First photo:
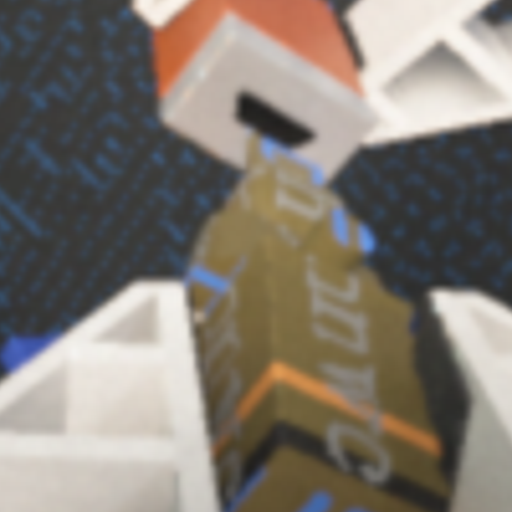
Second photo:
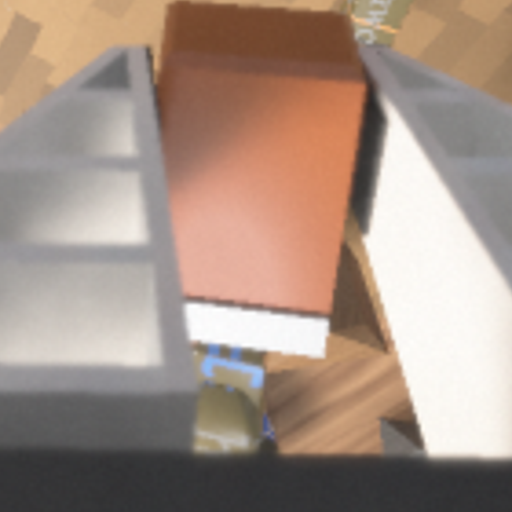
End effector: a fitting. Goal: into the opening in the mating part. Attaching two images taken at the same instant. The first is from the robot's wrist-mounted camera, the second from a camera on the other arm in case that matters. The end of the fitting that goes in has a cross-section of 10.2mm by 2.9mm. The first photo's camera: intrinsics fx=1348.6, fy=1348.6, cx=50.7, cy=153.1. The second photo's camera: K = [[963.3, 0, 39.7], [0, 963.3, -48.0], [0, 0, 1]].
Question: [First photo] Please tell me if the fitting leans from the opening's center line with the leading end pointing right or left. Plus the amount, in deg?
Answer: right, 4.9°

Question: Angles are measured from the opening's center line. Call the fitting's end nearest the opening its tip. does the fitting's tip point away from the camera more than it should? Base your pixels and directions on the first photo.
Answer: no

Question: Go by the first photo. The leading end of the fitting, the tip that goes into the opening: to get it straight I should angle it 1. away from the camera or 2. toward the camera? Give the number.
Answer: 1

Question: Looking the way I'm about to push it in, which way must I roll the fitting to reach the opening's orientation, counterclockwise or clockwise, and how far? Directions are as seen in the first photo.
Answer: Clockwise, 5.1°.
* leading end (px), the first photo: (278, 157)
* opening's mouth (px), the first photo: (271, 123)
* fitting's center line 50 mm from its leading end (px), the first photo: (307, 462)
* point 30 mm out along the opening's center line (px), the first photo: (306, 253)
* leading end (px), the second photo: (229, 350)
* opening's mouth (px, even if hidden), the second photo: (233, 304)
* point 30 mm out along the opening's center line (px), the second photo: (218, 459)
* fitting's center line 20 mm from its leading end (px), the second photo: (215, 439)
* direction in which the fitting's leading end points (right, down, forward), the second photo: [0.00, -0.86, -0.51]
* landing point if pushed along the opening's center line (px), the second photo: (233, 303)
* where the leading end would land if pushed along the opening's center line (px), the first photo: (270, 125)
